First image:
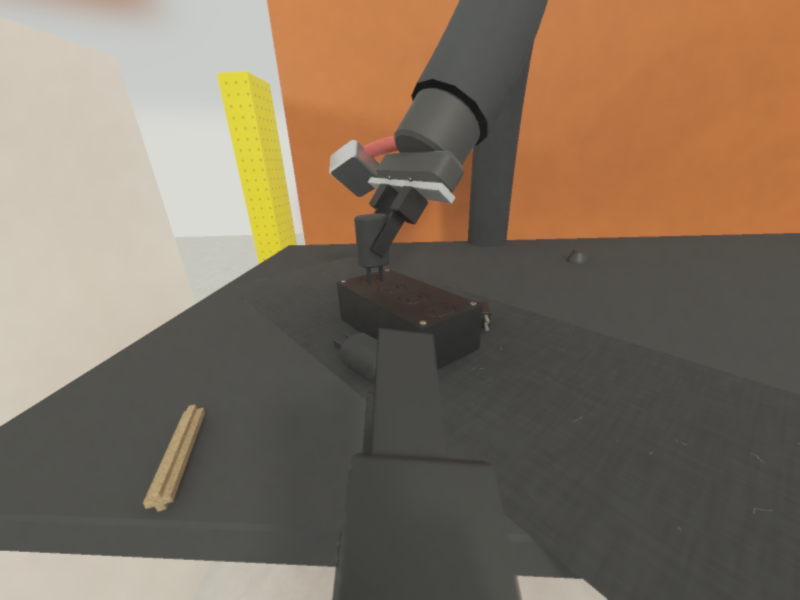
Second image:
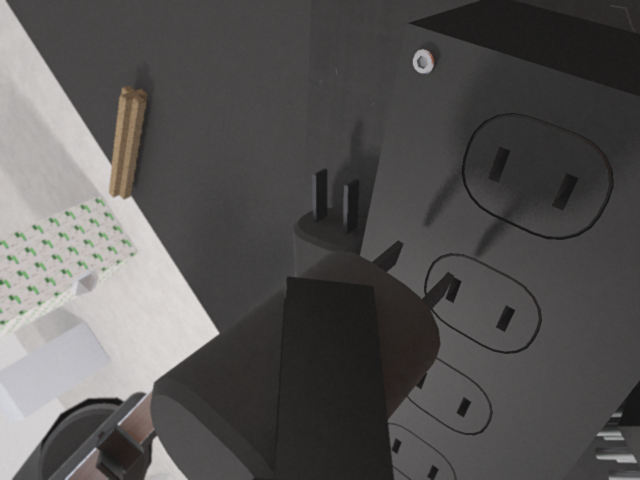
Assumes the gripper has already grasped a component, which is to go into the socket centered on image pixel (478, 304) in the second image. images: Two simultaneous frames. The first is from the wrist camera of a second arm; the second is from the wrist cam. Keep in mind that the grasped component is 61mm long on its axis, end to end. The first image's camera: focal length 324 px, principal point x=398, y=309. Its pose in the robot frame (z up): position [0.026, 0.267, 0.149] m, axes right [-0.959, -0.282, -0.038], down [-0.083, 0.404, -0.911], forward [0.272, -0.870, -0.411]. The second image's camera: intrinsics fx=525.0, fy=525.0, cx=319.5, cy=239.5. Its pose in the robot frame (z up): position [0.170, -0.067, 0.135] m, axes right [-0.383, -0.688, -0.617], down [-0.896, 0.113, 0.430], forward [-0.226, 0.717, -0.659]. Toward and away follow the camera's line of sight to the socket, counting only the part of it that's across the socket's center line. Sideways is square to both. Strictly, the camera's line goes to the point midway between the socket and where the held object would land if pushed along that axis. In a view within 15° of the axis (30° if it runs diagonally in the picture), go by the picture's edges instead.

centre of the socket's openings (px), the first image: x=391, y=288
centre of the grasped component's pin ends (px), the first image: x=375, y=283
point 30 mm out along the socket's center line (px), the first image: x=389, y=257
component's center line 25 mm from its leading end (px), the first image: x=373, y=256
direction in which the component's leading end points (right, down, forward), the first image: [0.04, 0.91, 0.41]
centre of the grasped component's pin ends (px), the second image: x=421, y=267
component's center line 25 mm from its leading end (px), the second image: x=356, y=329
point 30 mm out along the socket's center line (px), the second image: x=410, y=387
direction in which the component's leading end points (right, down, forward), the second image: [0.62, -0.43, 0.66]
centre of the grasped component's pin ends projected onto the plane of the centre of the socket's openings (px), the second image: x=435, y=253
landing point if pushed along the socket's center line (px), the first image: x=376, y=289
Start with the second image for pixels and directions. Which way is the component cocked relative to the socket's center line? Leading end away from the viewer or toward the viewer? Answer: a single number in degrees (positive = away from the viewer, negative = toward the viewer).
-0.1
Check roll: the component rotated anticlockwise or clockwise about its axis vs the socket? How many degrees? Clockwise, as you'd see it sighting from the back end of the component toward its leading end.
5.2 degrees clockwise
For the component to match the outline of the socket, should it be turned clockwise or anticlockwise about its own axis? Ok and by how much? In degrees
5.2 degrees anticlockwise
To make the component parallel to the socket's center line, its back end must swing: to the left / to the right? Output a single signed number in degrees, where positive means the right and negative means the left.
0.1
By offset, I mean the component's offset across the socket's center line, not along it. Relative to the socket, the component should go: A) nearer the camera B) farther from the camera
B
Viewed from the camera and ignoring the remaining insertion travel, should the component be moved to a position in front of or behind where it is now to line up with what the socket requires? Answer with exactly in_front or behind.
behind
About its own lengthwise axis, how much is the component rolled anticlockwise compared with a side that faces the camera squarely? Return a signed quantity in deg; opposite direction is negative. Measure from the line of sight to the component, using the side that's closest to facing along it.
17.3
